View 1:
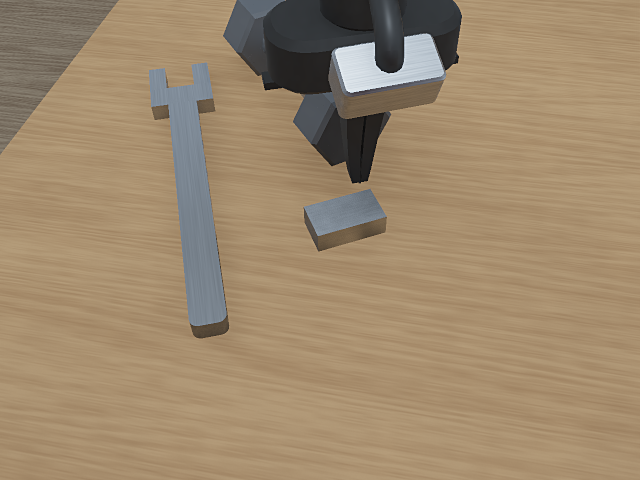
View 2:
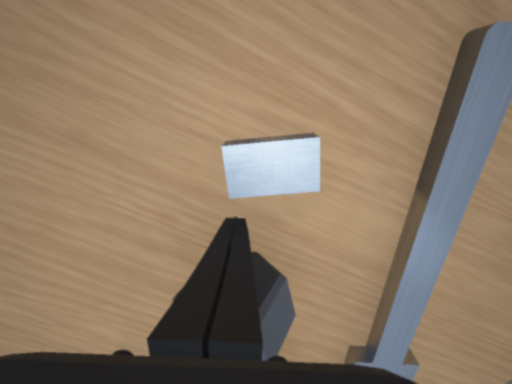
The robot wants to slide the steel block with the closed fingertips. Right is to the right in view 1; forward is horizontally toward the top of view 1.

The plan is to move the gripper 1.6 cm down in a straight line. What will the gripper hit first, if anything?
The table
